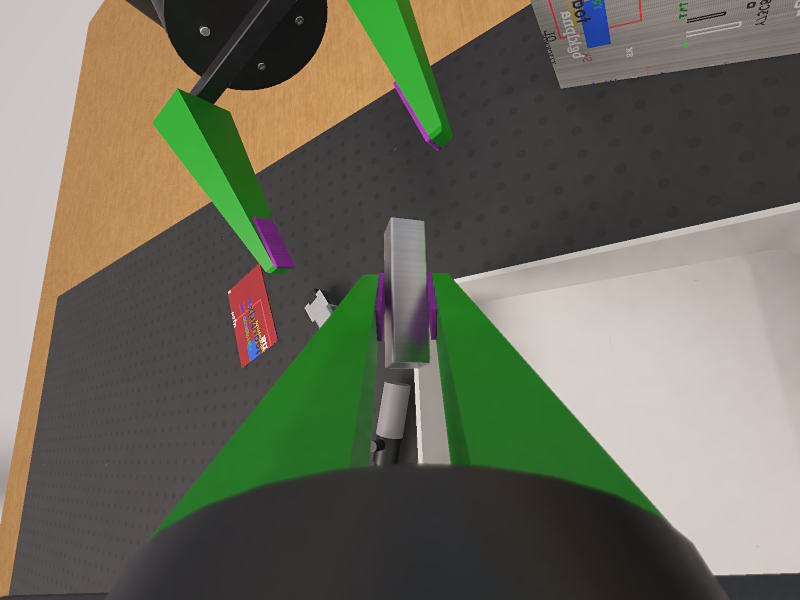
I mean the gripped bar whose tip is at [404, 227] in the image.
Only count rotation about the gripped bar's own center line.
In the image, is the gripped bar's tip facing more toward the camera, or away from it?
away
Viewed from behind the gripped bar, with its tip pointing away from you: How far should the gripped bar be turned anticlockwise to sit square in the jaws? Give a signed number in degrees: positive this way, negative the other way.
15
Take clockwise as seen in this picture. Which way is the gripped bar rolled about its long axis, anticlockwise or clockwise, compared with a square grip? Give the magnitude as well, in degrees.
15° clockwise
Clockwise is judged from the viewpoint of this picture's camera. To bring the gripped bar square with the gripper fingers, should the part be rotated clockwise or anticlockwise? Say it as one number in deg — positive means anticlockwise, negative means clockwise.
15
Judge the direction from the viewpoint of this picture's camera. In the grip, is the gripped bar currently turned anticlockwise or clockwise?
clockwise
